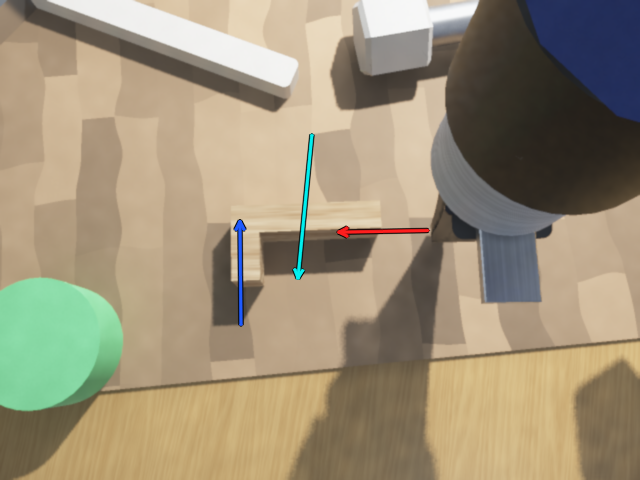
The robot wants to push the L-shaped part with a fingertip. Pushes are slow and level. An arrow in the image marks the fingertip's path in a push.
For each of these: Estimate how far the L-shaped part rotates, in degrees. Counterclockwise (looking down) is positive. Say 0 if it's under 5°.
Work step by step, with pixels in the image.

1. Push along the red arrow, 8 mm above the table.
Center of mass: (292, 231)
Path: (427, 230) to (339, 232)
The line of the push goes through the center of mass.
That leaves almost no lever to turn it.
Answer: 0
